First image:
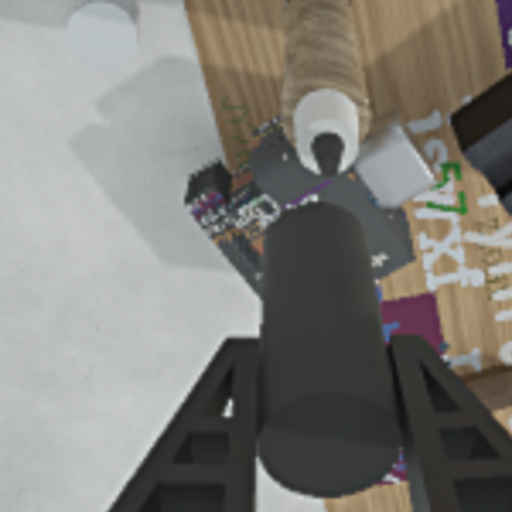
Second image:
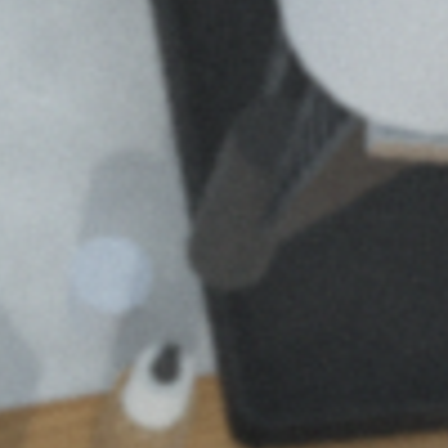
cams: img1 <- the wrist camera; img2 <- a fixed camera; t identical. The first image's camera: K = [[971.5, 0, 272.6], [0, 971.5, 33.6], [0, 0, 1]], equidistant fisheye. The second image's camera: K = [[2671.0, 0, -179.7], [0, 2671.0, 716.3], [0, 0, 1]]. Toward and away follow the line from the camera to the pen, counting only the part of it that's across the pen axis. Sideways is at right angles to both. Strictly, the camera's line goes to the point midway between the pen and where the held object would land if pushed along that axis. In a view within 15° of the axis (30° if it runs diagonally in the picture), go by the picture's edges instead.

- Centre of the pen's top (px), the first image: (329, 167)
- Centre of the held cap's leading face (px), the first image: (315, 247)
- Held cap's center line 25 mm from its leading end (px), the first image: (321, 330)
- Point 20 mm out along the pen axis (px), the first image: (332, 213)
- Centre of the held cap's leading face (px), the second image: (226, 252)
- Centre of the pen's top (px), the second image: (171, 351)
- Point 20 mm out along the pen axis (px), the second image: (185, 312)
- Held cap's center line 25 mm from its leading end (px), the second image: (250, 198)
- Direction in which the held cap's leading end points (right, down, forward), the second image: [-0.05, 0.28, 0.96]
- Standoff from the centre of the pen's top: 42.0 mm
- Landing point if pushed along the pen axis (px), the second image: (194, 337)
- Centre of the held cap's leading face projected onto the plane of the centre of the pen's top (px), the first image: (312, 145)
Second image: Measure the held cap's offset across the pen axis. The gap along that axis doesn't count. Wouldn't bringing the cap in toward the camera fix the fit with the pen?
Yes
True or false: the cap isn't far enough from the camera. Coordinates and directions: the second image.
False
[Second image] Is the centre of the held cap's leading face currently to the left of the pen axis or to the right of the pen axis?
Right
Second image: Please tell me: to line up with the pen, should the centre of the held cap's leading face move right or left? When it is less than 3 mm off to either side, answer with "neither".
Left
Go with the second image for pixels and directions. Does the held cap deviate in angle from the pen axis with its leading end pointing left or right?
Left
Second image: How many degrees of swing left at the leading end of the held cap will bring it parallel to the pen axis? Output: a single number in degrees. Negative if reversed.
-2
